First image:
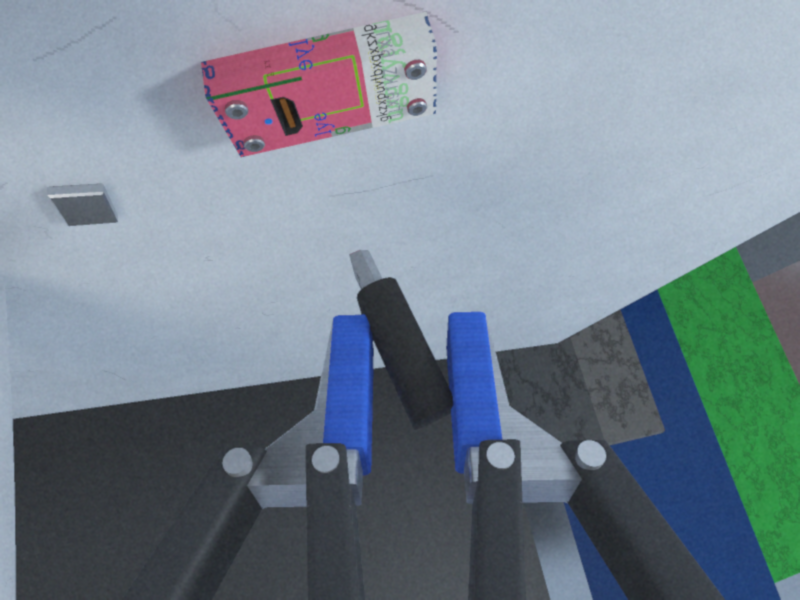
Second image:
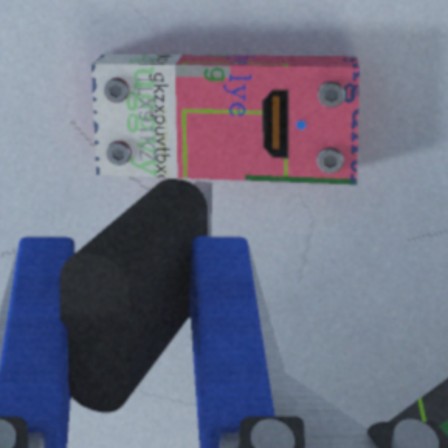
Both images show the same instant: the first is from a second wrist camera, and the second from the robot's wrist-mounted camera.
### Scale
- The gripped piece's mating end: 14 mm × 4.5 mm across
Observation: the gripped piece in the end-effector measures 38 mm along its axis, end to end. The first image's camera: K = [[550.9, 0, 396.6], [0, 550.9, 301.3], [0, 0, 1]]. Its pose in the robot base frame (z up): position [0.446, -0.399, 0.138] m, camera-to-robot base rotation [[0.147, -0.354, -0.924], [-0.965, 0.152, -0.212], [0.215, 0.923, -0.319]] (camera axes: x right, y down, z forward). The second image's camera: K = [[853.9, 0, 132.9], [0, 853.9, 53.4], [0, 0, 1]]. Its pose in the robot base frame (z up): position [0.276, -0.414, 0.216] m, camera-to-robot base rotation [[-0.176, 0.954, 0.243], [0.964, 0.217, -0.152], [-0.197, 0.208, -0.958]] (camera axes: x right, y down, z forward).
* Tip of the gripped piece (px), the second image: (198, 221)
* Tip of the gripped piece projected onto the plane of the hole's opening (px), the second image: (225, 136)
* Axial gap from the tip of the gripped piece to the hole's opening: 4.55 cm
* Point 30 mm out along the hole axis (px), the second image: (269, 173)
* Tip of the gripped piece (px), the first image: (361, 262)
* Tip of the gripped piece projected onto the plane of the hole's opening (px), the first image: (326, 99)
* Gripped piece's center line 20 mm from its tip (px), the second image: (151, 272)
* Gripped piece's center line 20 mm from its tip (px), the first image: (398, 340)
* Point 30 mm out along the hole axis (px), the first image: (307, 218)
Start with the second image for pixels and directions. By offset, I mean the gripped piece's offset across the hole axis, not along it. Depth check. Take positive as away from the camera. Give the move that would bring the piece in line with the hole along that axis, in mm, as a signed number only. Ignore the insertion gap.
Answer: -5.2
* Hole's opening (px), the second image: (275, 124)
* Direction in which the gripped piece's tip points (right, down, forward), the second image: [0.40, -0.18, 0.90]
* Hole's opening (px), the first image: (288, 116)
